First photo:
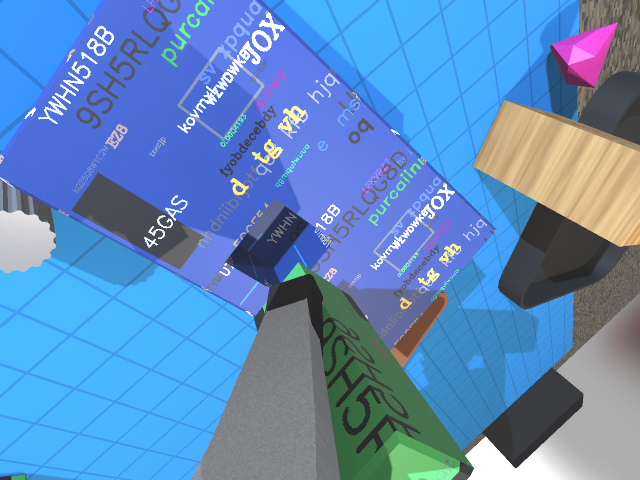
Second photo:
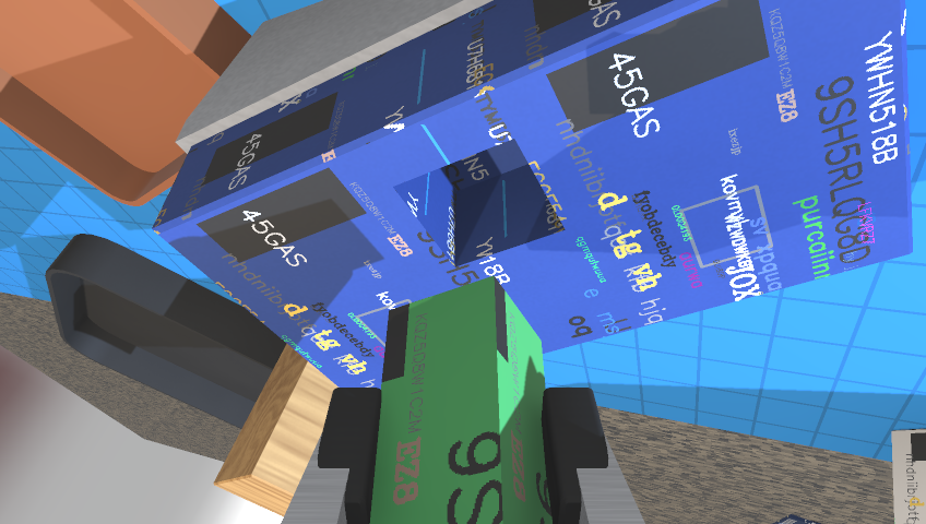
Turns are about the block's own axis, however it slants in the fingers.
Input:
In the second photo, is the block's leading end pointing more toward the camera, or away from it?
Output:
Away
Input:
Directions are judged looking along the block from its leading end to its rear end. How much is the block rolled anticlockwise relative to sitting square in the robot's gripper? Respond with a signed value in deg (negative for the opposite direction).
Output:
-27
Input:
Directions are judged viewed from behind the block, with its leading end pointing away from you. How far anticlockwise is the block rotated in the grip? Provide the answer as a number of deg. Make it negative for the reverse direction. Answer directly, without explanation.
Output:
27
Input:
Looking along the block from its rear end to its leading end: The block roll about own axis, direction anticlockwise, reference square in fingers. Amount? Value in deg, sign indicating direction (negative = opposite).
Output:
27
